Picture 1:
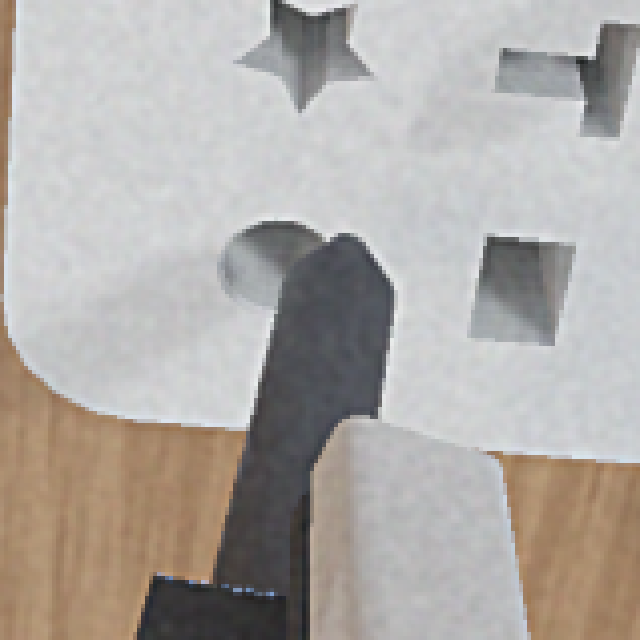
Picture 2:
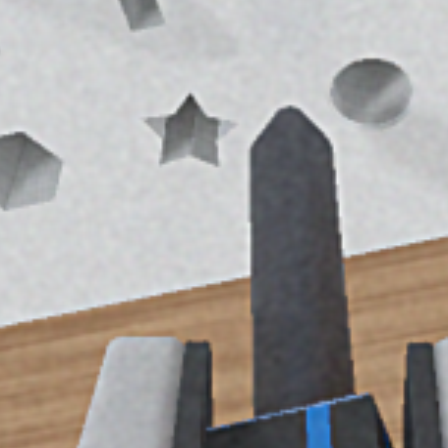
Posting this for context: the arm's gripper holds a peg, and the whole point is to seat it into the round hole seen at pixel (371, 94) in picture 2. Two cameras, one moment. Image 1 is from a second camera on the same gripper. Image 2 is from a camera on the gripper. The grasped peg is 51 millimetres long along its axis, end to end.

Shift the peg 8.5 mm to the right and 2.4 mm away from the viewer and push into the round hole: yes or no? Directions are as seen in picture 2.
No. Swing the peg's back end 3.5° to the left and 6.3° toward the viewer, pivoting on its leading end. Then make that move, and guide it straight in.
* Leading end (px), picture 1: (347, 251)
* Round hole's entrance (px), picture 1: (279, 269)
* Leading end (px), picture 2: (289, 117)
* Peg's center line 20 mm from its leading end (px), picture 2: (298, 282)
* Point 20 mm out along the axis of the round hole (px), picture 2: (378, 229)
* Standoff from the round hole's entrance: 6.8 mm
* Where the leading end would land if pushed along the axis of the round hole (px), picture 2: (290, 76)
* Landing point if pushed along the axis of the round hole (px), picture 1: (347, 195)
